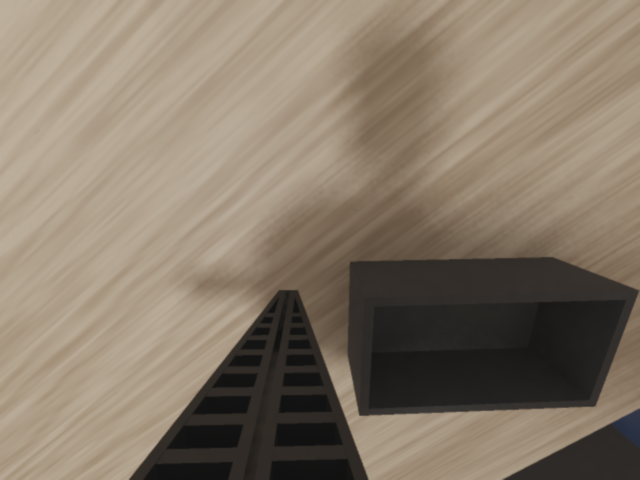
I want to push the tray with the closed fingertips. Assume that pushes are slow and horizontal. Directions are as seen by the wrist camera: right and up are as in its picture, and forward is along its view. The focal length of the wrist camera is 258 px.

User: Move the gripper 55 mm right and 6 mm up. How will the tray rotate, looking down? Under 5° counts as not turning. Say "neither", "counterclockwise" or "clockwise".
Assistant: clockwise

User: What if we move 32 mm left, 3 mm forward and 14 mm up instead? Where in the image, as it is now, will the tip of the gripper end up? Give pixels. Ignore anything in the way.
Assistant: (222, 271)

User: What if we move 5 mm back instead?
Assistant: (287, 304)

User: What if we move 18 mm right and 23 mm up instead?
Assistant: (327, 253)

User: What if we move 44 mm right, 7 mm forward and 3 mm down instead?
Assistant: (378, 303)

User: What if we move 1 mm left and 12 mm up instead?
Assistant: (286, 277)
